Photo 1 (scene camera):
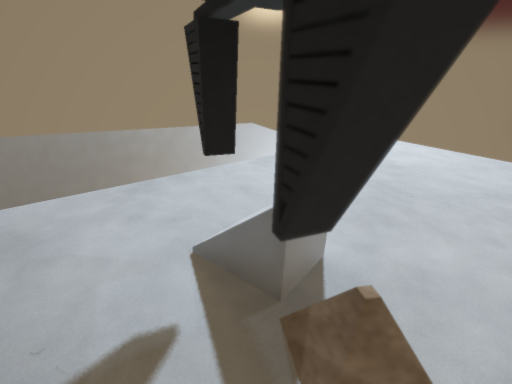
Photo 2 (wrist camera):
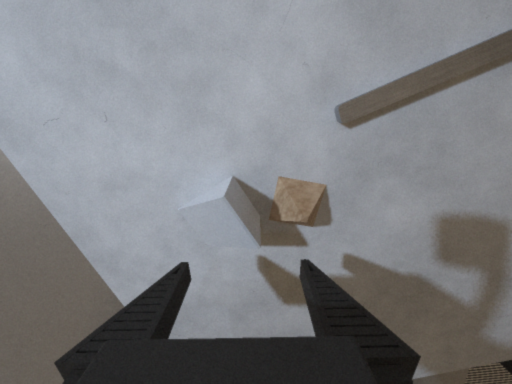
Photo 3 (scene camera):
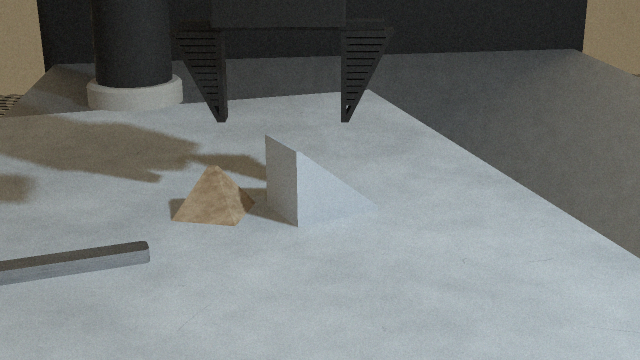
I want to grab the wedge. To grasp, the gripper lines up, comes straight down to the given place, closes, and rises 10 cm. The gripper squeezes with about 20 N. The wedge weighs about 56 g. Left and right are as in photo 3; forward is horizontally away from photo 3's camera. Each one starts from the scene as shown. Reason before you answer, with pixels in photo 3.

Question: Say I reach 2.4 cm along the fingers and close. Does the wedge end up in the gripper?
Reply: Open fingertips: [228, 155] and [340, 155]
Their height above the table: 2.9 cm
Way in: clear.
The fingers overlap it by 1.1 cm from their tips.
They meet a corner or a slope.
That's too steep for friction to hold.
Answer: No.

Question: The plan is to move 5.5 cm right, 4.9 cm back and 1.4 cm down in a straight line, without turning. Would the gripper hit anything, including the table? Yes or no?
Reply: Path of the gripper's tip: [283, 119] to [376, 164]
Height above the table: 5.3 cm to 3.9 cm
After 3.7 cm, a finger hits the wedge at [268, 136].
Answer: Yes

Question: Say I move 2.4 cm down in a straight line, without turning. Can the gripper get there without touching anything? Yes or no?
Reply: Path of the gripper's tip: [283, 119] to [284, 156]
Height above the table: 5.3 cm to 2.8 cm
Nothing is in the way.
Answer: Yes

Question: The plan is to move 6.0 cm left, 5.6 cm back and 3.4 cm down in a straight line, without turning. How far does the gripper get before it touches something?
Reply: Path of the gripper's tip: [283, 119] to [177, 202]
Height above the table: 5.3 cm to 1.9 cm
After 3.7 cm, a finger hits the wedge at [300, 155].
Answer: About 3.7 cm
